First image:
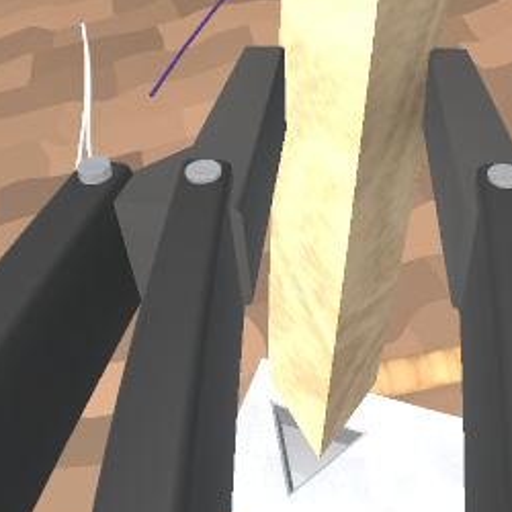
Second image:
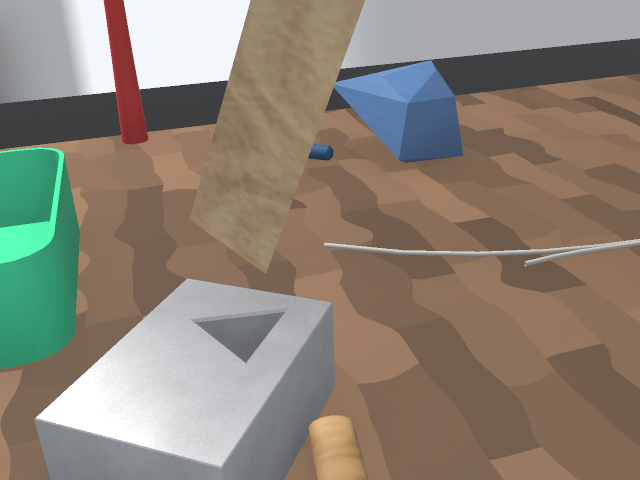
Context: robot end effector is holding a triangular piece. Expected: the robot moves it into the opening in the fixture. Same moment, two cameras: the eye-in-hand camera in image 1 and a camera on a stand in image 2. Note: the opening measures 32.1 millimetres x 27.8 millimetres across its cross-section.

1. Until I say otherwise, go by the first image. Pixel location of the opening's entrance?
(308, 442)
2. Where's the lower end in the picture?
(321, 404)
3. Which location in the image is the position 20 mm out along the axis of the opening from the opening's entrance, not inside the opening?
(306, 431)
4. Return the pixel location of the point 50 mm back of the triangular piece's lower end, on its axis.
(336, 280)
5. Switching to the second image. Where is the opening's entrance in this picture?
(241, 328)
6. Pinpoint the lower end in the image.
(245, 237)
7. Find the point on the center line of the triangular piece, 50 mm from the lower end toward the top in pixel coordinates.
(293, 93)
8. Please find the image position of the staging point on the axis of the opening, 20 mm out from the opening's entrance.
(237, 278)
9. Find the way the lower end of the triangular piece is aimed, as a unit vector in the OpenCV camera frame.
[-0.32, 0.81, 0.50]
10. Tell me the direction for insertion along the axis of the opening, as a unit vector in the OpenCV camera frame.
[0.03, 0.90, 0.44]
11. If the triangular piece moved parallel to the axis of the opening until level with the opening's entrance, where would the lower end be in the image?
(253, 336)
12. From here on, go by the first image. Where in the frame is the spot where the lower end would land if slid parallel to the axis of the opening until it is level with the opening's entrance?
(323, 429)
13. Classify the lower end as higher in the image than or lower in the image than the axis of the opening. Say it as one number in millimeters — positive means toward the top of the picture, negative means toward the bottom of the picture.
4.8
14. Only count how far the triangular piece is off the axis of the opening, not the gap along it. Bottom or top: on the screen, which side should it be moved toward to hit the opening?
bottom
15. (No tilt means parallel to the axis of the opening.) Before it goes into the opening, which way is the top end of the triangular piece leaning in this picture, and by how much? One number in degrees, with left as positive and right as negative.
-4°
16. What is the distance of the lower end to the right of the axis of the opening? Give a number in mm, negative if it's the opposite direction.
4.7
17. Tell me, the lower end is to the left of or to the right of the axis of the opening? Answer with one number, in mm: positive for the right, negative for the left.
4.7
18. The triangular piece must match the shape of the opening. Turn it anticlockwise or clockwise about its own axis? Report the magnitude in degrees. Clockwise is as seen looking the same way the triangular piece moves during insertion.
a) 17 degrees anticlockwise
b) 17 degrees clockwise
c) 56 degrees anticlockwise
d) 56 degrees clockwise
b
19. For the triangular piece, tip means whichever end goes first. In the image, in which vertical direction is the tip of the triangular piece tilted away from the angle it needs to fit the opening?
Down
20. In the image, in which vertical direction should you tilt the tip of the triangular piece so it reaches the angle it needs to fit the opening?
Up
